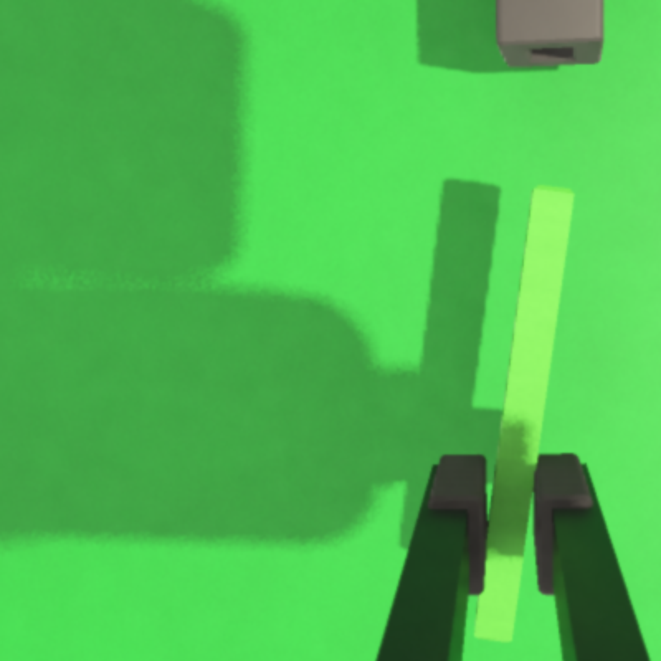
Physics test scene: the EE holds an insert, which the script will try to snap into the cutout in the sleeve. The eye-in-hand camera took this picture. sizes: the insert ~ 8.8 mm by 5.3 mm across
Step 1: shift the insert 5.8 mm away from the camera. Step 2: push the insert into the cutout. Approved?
No. Tilt the insert's tail end 8.3 deg right, pivoting on its tip. Turn it 4.9 deg counterclockwise, as seen from its tail end. Then make that move, and guide it straight in.
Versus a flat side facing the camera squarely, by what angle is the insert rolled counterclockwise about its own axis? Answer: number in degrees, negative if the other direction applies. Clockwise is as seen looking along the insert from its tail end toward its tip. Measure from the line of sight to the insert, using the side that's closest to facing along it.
-2.9
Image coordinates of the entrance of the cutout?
(551, 55)
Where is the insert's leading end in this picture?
(552, 187)
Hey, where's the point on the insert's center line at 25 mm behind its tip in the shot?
(528, 368)
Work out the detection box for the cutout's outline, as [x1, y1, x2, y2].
[528, 47, 573, 62]
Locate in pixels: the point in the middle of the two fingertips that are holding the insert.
(509, 496)
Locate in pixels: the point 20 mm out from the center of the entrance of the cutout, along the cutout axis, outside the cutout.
(552, 201)
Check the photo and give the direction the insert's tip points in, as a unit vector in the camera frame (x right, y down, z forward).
[0.13, -0.98, -0.13]
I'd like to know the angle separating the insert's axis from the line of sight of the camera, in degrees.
87.9 deg
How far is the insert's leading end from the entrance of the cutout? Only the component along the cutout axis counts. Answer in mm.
18.3 mm
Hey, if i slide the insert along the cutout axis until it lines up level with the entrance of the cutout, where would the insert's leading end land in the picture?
(551, 47)
